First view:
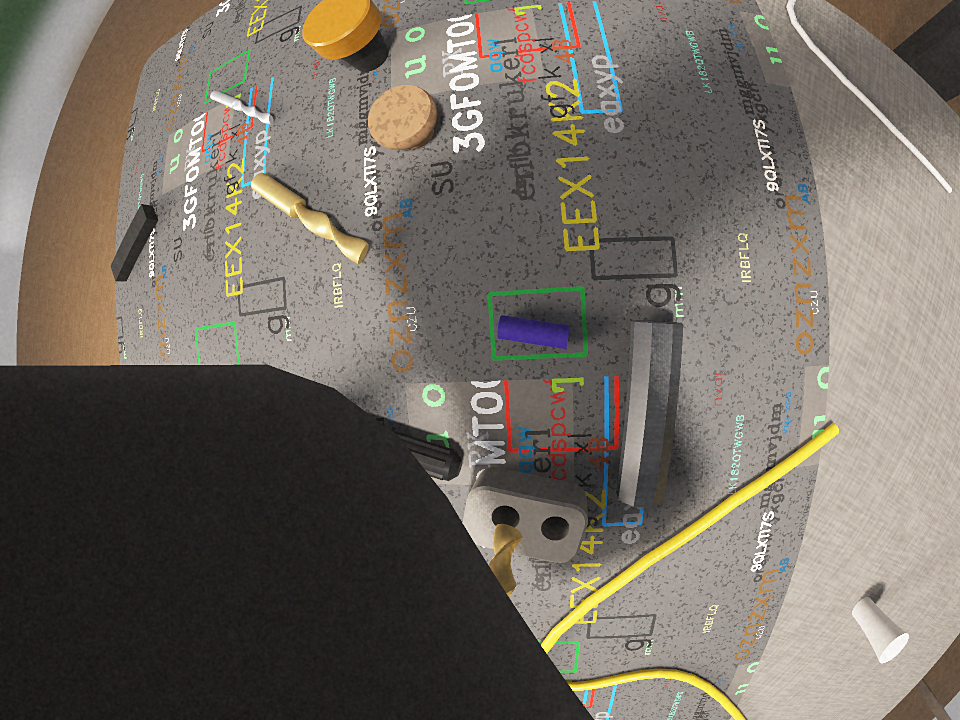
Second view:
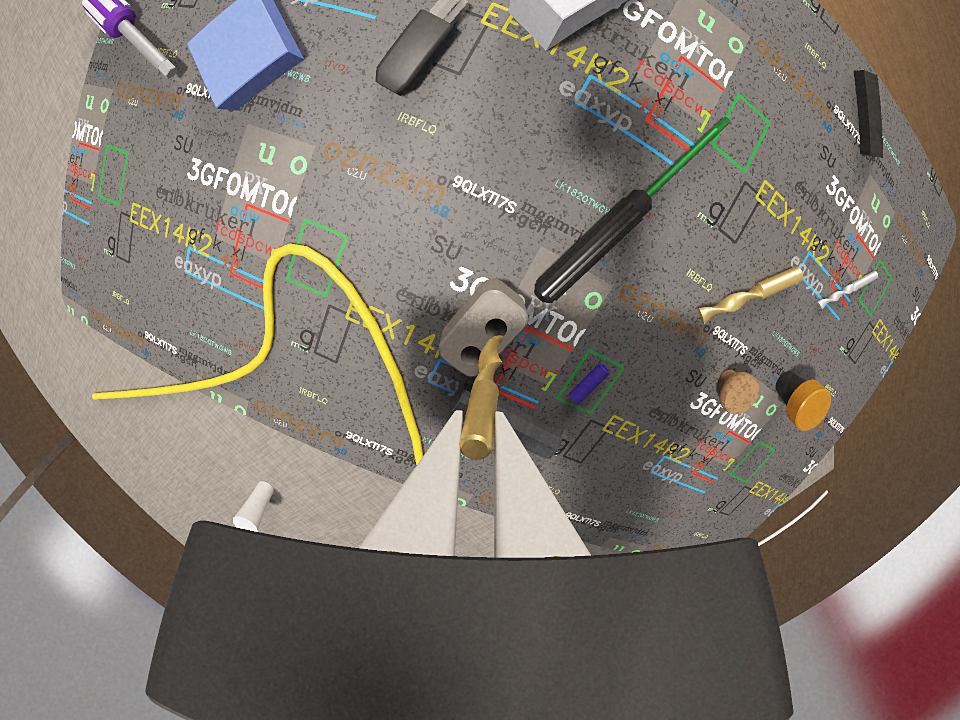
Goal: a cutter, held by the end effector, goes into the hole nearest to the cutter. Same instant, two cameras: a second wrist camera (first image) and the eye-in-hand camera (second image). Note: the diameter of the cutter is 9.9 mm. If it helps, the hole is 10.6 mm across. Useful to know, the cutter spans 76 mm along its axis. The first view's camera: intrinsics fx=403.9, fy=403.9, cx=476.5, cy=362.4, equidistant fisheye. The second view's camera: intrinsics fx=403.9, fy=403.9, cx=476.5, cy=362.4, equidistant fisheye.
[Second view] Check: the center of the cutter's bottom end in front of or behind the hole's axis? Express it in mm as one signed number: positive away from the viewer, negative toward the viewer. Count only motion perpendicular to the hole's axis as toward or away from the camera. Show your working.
The second view: leading end at (493,341), hole at (496,328)
The first view: leading end at (509,530), hole at (505,518)
Let g be the gap along the axis, d the offset away from the second view's camera, and s the offset to the right in the second view
s ≈ -1.3 mm
In the second view it looks 5.9 mm out along the axis: 0.39 g + 0.92 d + 0.01 s = 5.9
In the first view it looks 4.0 mm out along the axis: 0.5 g - 0.64 d - 0.59 s = 4.0
Solving: g = 9.5 mm, d = 2.4 mm
Answer: 2.4
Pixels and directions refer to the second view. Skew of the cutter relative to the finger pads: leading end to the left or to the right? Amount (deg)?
5° right
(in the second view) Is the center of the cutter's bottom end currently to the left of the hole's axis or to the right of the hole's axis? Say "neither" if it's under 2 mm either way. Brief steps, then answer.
Leading end at (493,341), hole at (496,328)
Gap along the axis ≈ 9.4 mm
Pushed straight in, it lands at (493,333)
Its miss has a component of 2.8 px to the left
Scale that way ≈ 2.09 px/mm
Offset = 2.8 / 2.09 = 1.3 mm
Answer: neither
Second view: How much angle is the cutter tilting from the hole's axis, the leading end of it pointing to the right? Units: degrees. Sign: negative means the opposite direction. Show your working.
Leading end at (493,341)
50 mm back along its center line: (483,401)
If it were straight, that would be at (496,401)
The difference has a component of 12.7 px to the left
At about 2.85 px/mm, that's 12.7 / 2.85 = 4.5 mm
Its back end leans asin(4.5 / 50) = 5° that way, so its leading end points to the right
Answer: 5
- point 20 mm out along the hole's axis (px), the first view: (496,546)
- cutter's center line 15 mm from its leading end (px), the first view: (504,557)
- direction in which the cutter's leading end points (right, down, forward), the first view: [0.17, -0.20, 0.96]
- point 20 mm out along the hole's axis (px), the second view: (497,346)
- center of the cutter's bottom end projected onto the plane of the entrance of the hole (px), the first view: (512,518)
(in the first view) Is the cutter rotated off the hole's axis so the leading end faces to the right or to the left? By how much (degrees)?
4° left
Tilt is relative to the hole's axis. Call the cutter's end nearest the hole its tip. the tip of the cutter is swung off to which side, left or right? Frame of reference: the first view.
left
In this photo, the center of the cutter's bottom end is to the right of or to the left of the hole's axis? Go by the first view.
right
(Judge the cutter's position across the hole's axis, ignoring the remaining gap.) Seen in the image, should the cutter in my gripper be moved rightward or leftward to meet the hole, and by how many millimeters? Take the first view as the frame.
Leftward, 2.6 mm
